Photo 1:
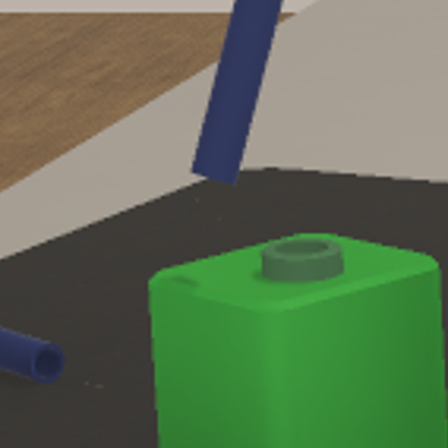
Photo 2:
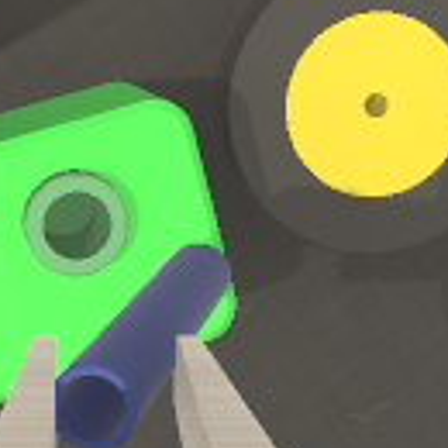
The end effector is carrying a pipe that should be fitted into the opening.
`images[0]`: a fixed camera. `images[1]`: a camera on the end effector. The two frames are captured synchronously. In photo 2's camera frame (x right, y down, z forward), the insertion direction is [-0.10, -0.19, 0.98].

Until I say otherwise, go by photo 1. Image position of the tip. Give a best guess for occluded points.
[213, 178]

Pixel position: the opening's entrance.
[301, 247]

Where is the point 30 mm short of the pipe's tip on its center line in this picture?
[252, 23]

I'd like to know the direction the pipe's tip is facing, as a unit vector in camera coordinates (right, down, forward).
[-0.25, 0.97, 0.02]

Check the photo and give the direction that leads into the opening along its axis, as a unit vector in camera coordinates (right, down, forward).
[0.08, 0.98, 0.15]

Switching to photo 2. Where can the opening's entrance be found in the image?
[77, 225]

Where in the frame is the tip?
[199, 274]

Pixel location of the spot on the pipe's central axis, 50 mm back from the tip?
[118, 374]

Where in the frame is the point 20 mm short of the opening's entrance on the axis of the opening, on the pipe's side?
[92, 250]

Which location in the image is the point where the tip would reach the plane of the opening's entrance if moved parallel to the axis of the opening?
[180, 254]

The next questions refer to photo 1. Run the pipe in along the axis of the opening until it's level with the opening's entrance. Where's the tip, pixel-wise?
[217, 255]

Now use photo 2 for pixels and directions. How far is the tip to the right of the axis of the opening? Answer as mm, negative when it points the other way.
+15.3

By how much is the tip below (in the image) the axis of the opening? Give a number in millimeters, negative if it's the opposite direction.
+4.5

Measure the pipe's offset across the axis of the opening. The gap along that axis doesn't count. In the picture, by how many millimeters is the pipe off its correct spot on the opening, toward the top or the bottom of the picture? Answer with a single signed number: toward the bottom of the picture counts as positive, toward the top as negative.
+4.5 mm

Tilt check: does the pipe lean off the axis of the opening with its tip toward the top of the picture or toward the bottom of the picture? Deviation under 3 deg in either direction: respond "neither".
neither

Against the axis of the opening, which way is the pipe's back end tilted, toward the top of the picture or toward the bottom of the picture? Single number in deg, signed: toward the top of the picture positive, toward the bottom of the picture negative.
-1

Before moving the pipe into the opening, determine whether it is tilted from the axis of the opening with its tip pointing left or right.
Right

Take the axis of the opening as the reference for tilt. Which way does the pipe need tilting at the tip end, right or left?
Left

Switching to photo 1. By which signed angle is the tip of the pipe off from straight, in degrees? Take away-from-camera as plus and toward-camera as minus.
-10°

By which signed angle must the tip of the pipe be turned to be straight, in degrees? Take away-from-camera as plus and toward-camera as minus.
+10°

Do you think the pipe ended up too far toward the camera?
Yes

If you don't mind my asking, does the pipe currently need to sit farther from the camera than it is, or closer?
farther
